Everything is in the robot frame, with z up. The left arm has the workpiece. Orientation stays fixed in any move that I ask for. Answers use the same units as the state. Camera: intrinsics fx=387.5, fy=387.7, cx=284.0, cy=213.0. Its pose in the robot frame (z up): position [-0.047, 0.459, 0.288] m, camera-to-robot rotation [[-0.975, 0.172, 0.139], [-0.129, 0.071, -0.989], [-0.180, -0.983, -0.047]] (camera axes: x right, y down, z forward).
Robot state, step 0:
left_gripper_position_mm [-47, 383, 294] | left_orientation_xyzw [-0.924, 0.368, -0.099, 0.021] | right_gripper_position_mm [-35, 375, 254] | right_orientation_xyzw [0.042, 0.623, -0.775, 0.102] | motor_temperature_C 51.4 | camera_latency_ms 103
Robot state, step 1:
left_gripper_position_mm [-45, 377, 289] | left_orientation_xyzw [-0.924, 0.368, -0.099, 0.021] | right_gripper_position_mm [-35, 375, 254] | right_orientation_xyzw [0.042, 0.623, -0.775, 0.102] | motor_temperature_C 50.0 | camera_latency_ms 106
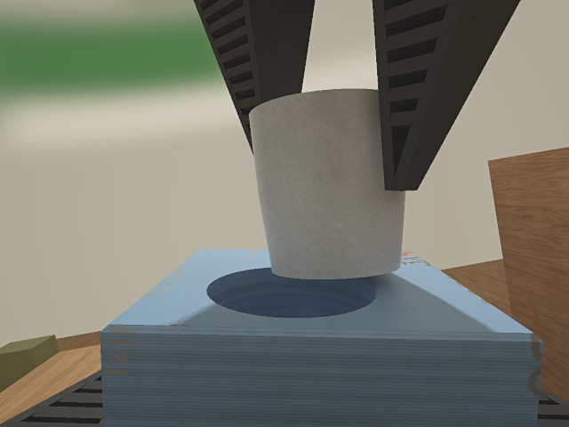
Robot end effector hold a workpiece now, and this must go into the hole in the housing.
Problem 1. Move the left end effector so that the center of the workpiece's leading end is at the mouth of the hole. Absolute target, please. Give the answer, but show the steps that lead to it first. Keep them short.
Now at [-45, 377, 289]
Move by [8, 10, 0]
x: -45 + 8 = -37
y: 377 + 10 = 387
z: 289 + 0 = 289
So: [-37, 387, 289]

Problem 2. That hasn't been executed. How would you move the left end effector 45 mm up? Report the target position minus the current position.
[0, 0, 45]

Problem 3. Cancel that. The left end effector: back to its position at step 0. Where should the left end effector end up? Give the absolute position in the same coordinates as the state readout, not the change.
[-47, 383, 294]
